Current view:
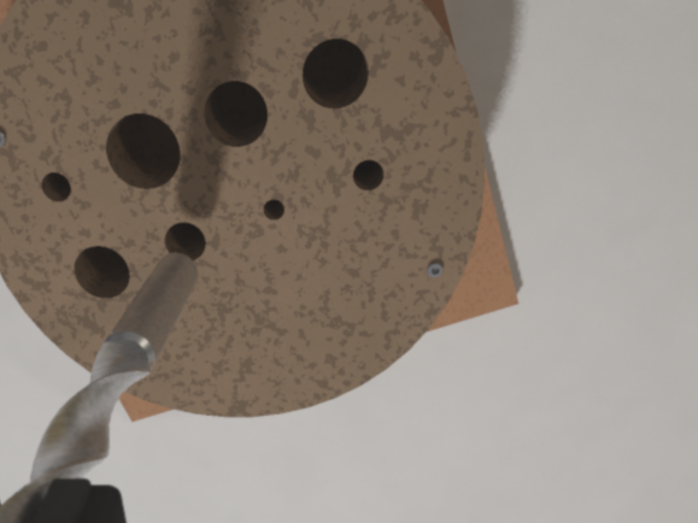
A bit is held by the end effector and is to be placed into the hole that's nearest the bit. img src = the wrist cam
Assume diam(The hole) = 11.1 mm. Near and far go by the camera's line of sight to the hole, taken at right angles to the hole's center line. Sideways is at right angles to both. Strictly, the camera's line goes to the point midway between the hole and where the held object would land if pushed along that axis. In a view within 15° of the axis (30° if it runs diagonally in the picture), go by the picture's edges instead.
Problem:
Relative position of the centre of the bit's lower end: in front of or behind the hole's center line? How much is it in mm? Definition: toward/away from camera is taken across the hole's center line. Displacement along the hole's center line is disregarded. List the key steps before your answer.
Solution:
Leading end at (178, 271), hole at (185, 242)
Gap along the axis ≈ 12.6 mm
Pushed straight in, it lands at (186, 253)
Its miss has a component of 9.5 px away from the viewer
Scale that way ≈ 3.45 px/mm
Offset = 9.5 / 3.45 = 2.8 mm
Answer: behind, 2.8 mm
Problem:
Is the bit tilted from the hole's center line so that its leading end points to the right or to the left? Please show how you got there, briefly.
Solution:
Leading end at (178, 271)
50 mm back along its center line: (120, 369)
If it were straight, that would be at (131, 371)
The difference has a component of 11.5 px to the left
At about 5.37 px/mm, that's 11.5 / 5.37 = 2.1 mm
Its rear end leans asin(2.1 / 50) = 2° that way, so its leading end points to the right
Answer: right
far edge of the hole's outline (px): (177, 259)
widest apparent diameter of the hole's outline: 42 px
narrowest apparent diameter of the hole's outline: 38 px
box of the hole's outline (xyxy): [164, 222, 205, 261]
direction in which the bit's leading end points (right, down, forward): [0.11, -0.46, 0.88]
